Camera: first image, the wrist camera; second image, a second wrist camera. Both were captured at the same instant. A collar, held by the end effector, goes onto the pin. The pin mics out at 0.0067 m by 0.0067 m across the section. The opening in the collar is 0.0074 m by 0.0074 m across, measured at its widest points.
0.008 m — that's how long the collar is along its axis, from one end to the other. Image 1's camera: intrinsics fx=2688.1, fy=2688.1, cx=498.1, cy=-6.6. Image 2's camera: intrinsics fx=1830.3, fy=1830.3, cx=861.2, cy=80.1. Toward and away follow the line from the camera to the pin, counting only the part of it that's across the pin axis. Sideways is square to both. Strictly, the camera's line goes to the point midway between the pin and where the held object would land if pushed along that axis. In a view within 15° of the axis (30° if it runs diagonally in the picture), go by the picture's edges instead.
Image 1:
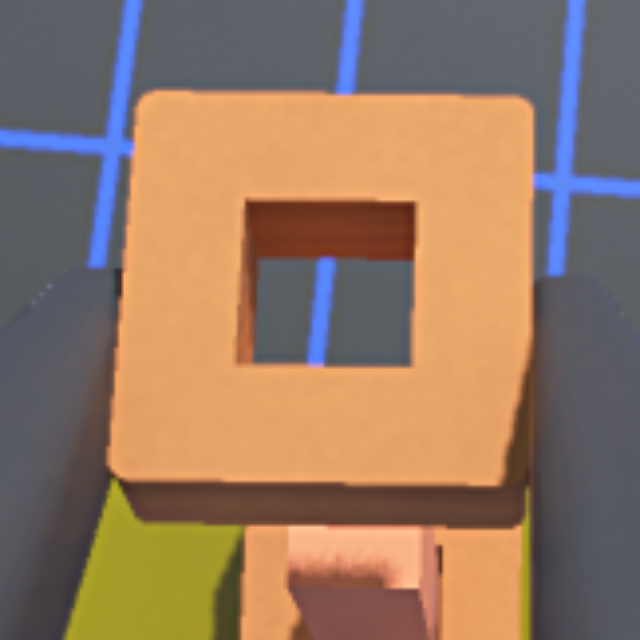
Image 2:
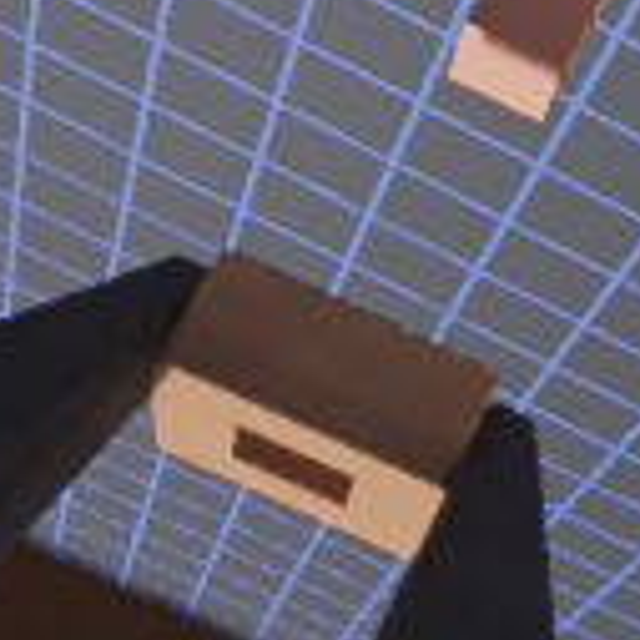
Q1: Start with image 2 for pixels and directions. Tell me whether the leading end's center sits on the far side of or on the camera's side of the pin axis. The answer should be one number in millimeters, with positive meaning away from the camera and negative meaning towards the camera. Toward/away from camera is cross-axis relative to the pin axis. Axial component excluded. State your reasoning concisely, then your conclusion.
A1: Leading end at (353, 355), pin at (504, 73)
Gap along the axis ≈ 19.7 mm
Pushed straight on, it lands at (490, 110)
Its miss has a component of 39.7 px away from the camera
Scale that way ≈ 8.05 px/mm
Offset = 39.7 / 8.05 = 4.9 mm
=> +4.9

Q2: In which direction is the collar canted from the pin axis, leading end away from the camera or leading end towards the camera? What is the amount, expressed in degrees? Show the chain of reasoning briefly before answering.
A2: Leading end at (353, 355)
10 mm back along its center line: (271, 505)
If it were straight, that would be at (271, 501)
The difference has a component of 5.0 px away from the camera
At about 5.74 px/mm, that's 5.0 / 5.74 = 0.9 mm
Its rear end leans asin(0.9 / 10) = 5° that way, so its leading end points towards the camera
=> 5° towards
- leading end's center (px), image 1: (337, 337)
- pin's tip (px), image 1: (354, 520)
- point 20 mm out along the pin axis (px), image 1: (331, 446)
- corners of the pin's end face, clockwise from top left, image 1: (291, 453), (422, 455), (419, 588), (286, 587)
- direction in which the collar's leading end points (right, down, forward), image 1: [0.00, 0.43, 0.90]
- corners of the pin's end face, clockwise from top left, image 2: (465, 22), (562, 69), (541, 121), (448, 76)
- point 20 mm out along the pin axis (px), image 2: (361, 327)
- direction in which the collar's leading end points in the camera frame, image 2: [0.32, -0.78, 0.53]
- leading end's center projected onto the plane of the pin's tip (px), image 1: (359, 424)
